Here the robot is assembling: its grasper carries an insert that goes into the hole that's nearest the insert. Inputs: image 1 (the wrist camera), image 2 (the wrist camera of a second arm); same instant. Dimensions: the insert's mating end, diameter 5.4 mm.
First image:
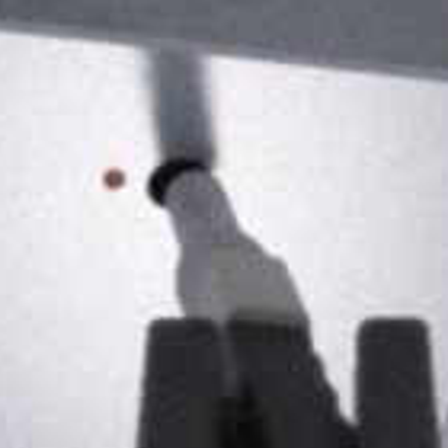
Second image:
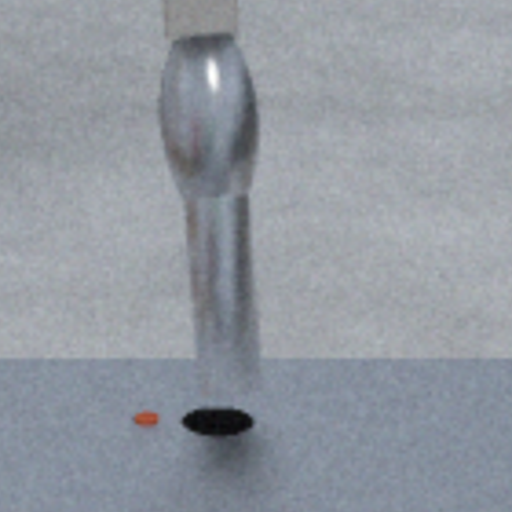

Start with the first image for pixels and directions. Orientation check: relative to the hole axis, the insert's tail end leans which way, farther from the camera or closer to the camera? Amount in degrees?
Closer, 20 degrees

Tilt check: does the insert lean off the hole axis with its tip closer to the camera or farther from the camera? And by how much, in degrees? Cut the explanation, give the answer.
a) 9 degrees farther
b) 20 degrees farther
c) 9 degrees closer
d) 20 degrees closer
b

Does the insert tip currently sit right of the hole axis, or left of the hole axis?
Right
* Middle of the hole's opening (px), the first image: x=179, y=184
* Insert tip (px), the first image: x=195, y=199
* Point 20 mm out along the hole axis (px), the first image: x=209, y=336
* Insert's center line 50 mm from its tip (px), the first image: x=278, y=430
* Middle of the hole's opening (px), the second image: x=217, y=421
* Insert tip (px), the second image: x=232, y=393
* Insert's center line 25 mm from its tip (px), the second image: x=206, y=83
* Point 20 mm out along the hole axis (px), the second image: x=220, y=185
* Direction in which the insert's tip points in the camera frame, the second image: [0.08, 1.00, 0.05]
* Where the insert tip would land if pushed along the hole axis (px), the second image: x=231, y=420
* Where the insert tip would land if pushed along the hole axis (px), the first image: x=192, y=183
